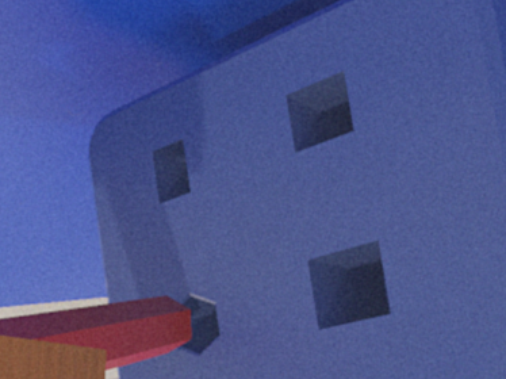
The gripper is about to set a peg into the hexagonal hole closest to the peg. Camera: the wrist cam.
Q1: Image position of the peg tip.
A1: [167, 324]

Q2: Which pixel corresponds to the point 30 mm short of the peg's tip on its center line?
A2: [92, 340]

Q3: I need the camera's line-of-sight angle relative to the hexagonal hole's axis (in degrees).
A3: 32°

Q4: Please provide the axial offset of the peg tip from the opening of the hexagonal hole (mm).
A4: 2.5 mm

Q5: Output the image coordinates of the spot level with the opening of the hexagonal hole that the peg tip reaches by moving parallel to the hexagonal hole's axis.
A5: [174, 324]

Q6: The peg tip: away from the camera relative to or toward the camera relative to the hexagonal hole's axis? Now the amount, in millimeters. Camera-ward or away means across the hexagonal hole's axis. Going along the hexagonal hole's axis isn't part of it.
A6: away, 4.0 mm

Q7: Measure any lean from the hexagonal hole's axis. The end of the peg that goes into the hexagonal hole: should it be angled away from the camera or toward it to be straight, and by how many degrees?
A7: Toward the camera, 13°

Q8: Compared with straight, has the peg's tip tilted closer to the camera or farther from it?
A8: Farther from the camera.

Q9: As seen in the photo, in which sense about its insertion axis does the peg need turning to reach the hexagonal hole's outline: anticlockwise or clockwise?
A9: anticlockwise

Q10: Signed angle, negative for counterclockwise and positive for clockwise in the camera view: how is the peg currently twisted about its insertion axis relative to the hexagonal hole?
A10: 13°

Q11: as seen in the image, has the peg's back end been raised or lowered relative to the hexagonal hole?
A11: it's been lowered.

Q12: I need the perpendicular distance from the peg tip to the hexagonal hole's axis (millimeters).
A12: 4.0 mm
